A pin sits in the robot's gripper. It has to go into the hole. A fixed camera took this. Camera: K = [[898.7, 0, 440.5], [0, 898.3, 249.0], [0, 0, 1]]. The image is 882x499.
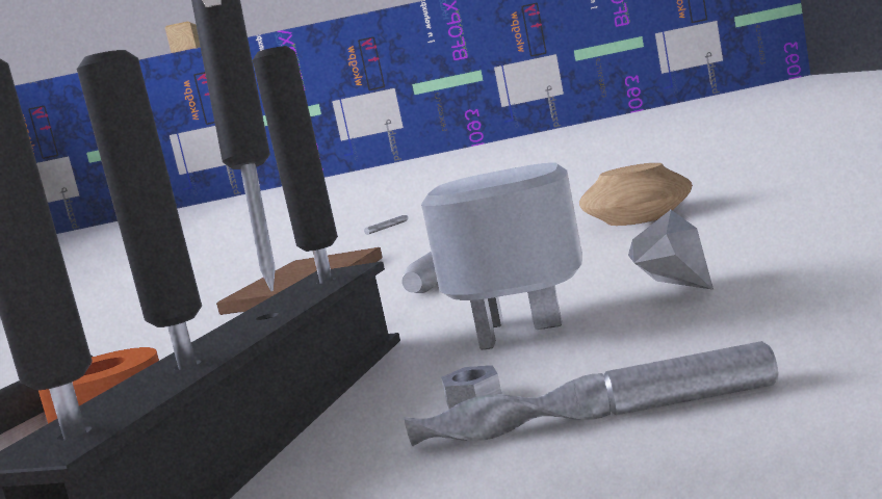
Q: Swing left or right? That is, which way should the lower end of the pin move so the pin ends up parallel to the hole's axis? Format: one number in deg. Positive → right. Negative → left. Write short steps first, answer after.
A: Lower end at (272, 291)
50 mm back along its center line: (236, 104)
If it were straight, that would be at (225, 100)
The difference has a component of 9.8 px right
At about 3.97 px/mm, that's 9.8 / 3.97 = 2.5 mm
Its back end leans asin(2.5 / 50) = 3° that way, so its lower end points left
Answer: 3

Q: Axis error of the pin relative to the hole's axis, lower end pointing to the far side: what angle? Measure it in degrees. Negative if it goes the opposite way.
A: -13

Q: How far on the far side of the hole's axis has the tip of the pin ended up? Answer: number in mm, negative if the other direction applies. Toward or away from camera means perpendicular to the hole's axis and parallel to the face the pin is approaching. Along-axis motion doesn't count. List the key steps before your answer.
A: Lower end at (272, 291), hole at (267, 316)
Gap along the axis ≈ 6.0 mm
Pushed straight in, it lands at (277, 313)
Its miss has a component of 0.7 px to the far side
Scale that way ≈ 0.74 px/mm
Offset = 0.7 / 0.74 = 0.9 mm
Answer: 0.9

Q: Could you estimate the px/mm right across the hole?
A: 3.9

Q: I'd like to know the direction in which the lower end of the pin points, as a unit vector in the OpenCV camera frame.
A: [0.20, 0.98, -0.06]
